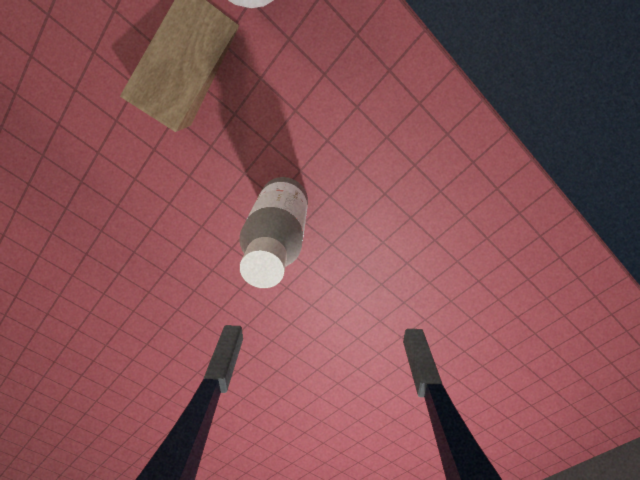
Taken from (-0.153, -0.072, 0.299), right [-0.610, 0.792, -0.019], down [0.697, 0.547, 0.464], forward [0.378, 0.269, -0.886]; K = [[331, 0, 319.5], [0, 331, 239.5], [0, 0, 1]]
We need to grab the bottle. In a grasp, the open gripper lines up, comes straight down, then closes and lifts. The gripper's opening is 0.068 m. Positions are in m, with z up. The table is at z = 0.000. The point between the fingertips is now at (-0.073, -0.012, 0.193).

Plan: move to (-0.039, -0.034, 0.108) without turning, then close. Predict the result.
It's held firmly, and lifts cleanly.

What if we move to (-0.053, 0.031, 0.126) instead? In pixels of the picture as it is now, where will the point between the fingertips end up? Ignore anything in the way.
(356, 309)

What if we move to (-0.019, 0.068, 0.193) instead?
(377, 460)
